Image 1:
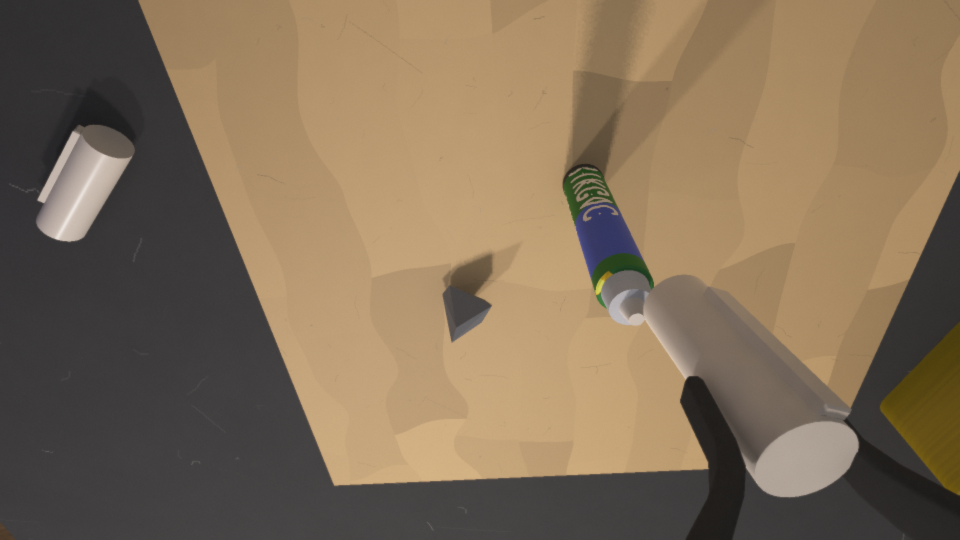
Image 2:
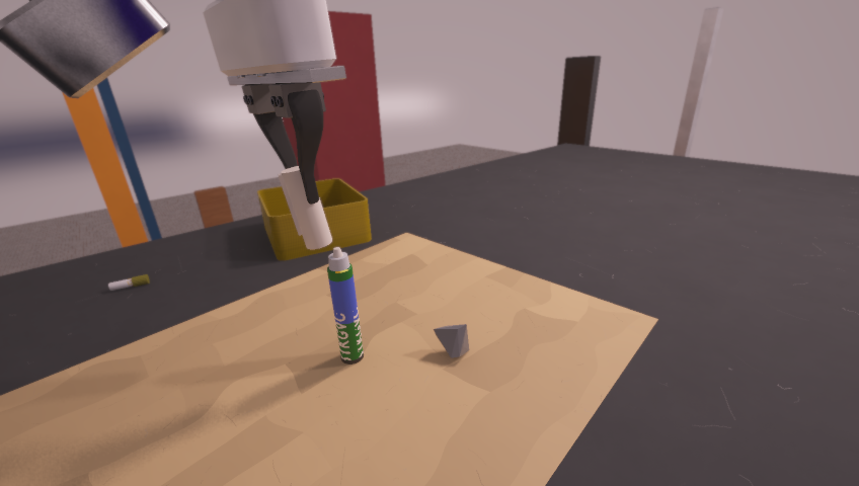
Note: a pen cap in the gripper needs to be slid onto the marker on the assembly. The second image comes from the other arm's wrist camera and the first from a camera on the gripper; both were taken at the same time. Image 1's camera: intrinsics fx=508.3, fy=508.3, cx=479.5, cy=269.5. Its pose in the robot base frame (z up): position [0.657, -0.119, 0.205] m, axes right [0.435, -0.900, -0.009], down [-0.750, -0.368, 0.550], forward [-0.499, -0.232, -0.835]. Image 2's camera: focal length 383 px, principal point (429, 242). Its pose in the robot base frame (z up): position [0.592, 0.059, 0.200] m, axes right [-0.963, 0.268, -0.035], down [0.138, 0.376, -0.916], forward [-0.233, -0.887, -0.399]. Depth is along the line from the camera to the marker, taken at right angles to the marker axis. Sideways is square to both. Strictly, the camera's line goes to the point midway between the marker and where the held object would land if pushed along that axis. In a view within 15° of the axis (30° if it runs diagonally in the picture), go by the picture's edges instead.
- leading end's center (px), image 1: (676, 304)
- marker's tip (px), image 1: (636, 319)
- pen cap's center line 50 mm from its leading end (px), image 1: (790, 441)
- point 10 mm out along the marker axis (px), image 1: (645, 342)
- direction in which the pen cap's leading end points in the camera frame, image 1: [-0.08, -0.45, 0.89]
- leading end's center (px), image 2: (319, 243)
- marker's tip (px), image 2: (336, 248)
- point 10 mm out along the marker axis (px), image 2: (335, 235)
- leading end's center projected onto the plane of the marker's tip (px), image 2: (320, 248)
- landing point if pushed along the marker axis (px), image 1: (672, 296)
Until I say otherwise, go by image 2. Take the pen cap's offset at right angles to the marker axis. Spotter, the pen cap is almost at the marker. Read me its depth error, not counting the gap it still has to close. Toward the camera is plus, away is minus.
-4.2 mm
